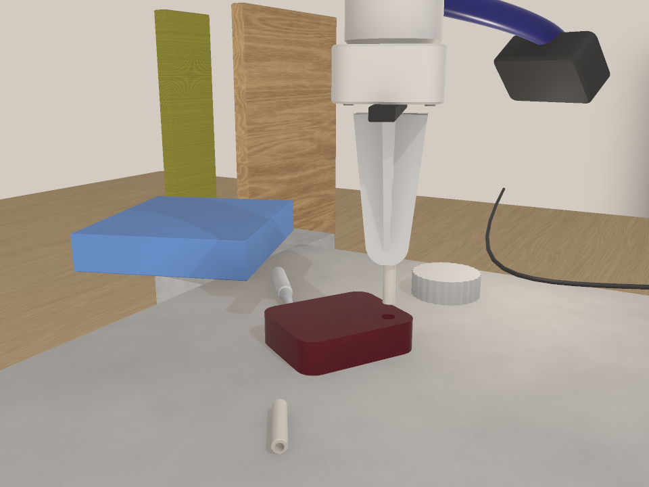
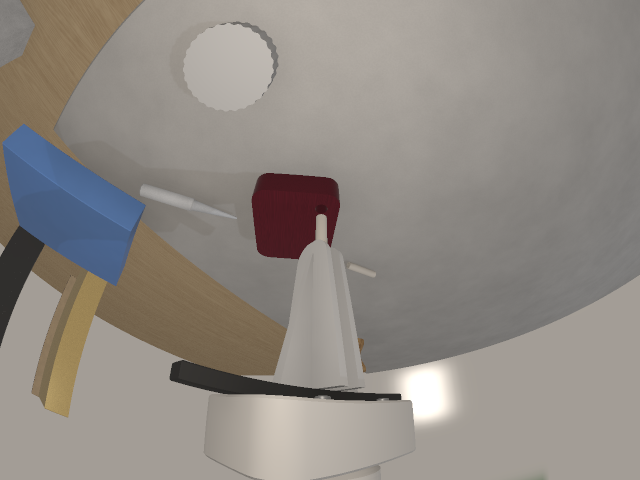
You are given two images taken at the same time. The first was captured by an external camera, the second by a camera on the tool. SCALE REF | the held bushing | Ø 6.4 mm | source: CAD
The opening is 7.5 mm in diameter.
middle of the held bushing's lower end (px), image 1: [388, 302]
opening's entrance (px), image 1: [388, 316]
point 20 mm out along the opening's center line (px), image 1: [389, 279]
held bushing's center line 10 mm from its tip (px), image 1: [389, 283]
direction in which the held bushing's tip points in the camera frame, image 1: [0.00, 0.97, 0.24]
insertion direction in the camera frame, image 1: [0.00, 0.97, 0.24]
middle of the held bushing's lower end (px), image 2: [321, 218]
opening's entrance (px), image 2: [321, 209]
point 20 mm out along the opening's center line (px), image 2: [321, 233]
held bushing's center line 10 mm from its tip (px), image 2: [321, 230]
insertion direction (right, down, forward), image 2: [0.00, -0.76, 0.65]
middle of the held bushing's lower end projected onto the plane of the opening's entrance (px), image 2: [321, 209]
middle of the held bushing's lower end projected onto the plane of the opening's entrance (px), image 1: [388, 316]
